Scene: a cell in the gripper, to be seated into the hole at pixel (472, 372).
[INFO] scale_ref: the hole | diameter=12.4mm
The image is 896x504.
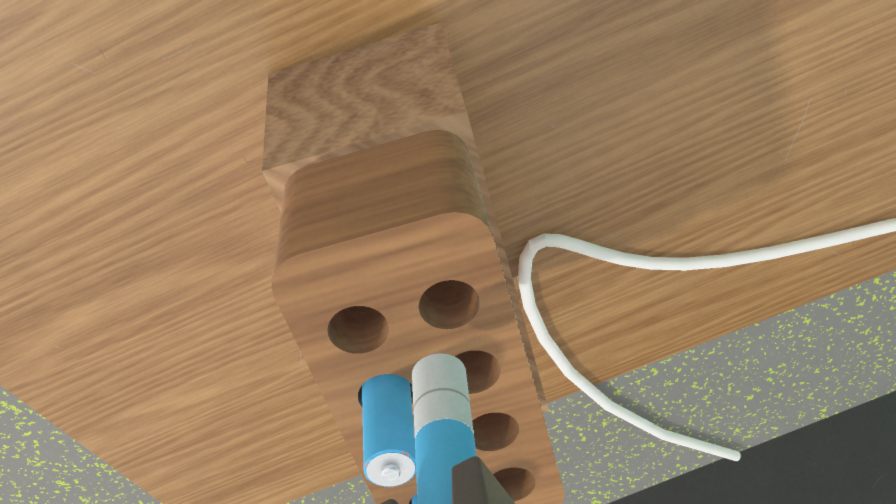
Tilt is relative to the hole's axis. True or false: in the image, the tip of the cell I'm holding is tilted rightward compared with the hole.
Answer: True
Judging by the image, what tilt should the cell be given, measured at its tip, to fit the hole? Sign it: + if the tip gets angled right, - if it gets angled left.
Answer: -2°
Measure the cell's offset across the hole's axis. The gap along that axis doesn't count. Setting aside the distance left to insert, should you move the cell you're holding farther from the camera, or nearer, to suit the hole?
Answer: Farther
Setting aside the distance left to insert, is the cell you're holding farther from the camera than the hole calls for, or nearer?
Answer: Nearer
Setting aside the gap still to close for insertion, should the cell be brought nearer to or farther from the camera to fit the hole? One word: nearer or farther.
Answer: farther
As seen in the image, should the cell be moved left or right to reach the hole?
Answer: Right
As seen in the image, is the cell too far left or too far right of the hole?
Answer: Too far left
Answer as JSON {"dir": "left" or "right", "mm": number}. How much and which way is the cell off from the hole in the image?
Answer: {"dir": "left", "mm": 6.7}
